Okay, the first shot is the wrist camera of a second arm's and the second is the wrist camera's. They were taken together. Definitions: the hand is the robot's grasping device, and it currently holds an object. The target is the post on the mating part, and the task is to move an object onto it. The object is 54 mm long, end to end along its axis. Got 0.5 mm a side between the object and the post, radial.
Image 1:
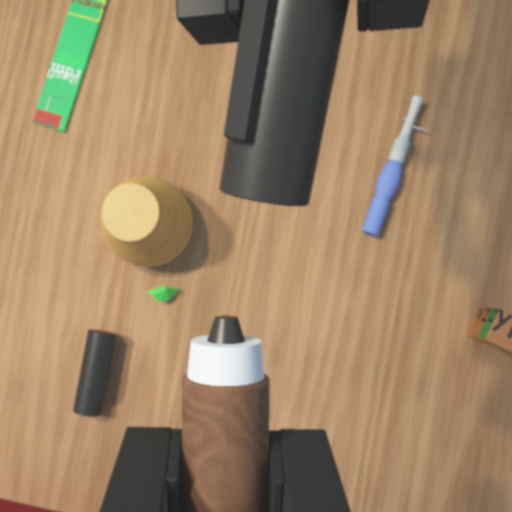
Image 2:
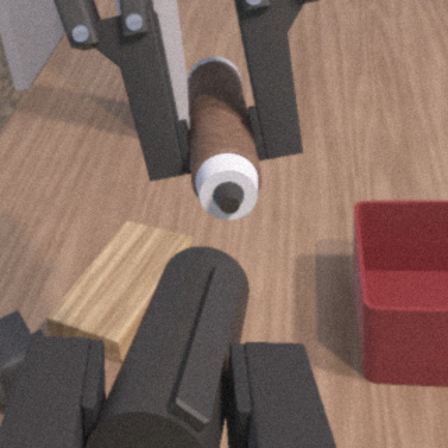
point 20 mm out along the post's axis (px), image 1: (226, 219)
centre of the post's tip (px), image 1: (226, 317)
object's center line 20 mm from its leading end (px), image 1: (281, 98)
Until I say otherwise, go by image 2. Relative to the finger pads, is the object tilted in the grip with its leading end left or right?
right
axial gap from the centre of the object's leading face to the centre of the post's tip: 24.6 mm
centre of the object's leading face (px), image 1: (263, 197)
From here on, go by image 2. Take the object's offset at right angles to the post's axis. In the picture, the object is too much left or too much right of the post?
Too much left
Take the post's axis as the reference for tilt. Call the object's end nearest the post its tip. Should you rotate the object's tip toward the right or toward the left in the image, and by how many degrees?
Toward the left, 10.0°
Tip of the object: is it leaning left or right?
Right.
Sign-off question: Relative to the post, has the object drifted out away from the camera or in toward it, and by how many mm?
Out away from the camera, 4.1 mm
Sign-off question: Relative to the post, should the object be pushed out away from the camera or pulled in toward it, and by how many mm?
In toward the camera, 4.1 mm
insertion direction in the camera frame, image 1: [-0.01, 1.00, 0.05]
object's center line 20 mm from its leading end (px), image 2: (188, 338)
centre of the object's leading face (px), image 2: (205, 286)
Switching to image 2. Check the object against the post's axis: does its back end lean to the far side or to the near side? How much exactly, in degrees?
9.8 degrees to the near side
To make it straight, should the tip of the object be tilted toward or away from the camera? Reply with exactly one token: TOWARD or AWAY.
TOWARD
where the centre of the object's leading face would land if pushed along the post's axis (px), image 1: (262, 315)
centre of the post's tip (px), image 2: (229, 205)
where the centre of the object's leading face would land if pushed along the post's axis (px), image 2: (201, 222)
